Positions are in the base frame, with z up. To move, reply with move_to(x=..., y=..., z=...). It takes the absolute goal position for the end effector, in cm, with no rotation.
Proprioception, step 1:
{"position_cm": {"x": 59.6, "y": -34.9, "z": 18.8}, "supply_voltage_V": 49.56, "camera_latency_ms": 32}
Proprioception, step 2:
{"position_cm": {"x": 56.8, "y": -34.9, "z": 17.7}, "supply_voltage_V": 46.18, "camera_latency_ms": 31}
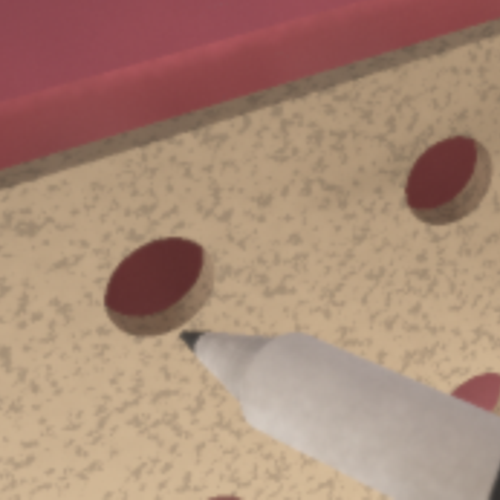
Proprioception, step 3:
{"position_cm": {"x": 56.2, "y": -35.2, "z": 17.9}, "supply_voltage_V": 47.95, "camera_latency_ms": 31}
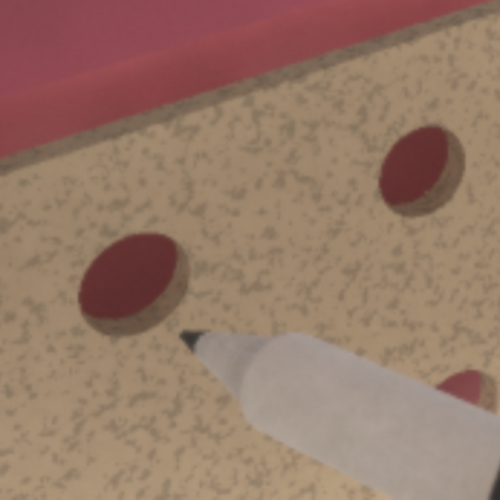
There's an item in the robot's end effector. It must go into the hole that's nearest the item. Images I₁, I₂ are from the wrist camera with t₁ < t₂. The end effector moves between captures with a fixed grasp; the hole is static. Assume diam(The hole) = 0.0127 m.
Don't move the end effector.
move_to(x=56.2, y=-35.2, z=17.9)
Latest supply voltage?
47.95 V
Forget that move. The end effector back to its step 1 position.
move_to(x=59.6, y=-34.9, z=18.8)
